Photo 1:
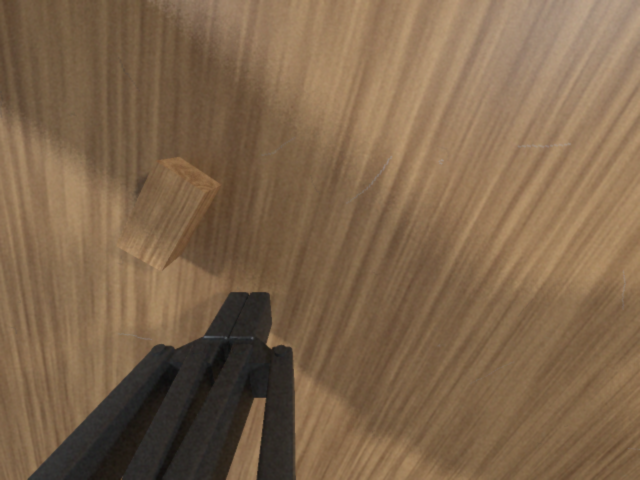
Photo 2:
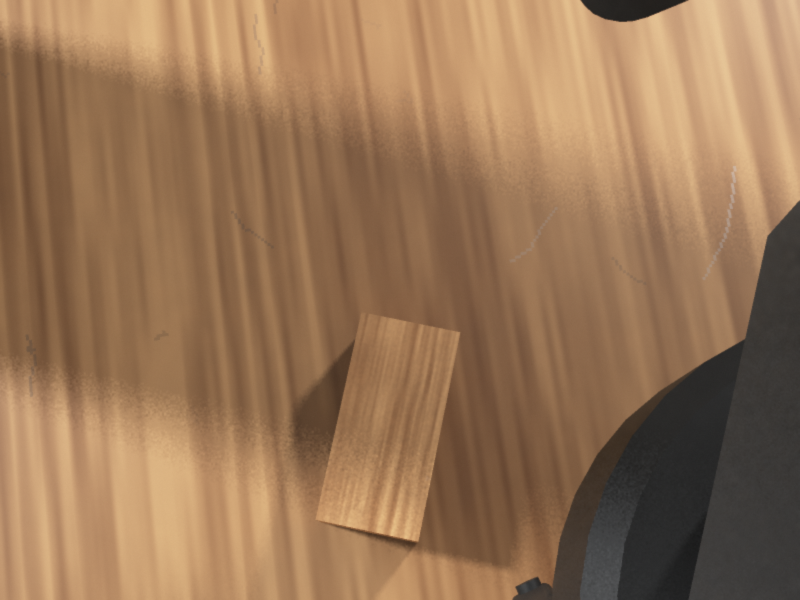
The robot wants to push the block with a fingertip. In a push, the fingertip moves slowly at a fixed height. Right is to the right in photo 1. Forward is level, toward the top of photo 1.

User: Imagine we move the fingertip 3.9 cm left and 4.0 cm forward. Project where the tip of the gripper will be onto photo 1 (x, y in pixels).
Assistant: (161, 237)

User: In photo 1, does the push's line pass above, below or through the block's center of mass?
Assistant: Below it

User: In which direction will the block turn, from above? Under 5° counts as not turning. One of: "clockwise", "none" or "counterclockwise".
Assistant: clockwise

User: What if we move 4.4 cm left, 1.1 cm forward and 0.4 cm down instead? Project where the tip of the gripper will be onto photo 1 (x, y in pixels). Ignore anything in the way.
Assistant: (168, 285)

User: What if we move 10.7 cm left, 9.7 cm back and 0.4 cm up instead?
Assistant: (99, 434)

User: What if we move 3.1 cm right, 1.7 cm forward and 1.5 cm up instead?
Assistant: (307, 297)

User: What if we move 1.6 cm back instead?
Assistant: (254, 333)

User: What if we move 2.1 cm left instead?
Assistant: (212, 308)
